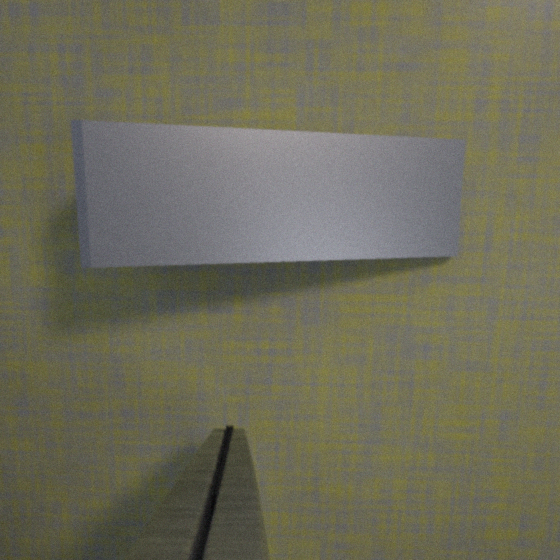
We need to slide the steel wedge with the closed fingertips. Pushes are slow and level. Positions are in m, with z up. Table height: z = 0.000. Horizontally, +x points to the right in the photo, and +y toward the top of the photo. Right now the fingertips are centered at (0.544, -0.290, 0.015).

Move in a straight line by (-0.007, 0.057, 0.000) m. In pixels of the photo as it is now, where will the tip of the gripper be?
(195, 213)

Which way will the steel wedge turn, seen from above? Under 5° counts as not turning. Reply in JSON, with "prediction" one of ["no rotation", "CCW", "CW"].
{"prediction": "CW"}

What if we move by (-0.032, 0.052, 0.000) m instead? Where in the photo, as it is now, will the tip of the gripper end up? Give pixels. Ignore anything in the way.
(82, 236)
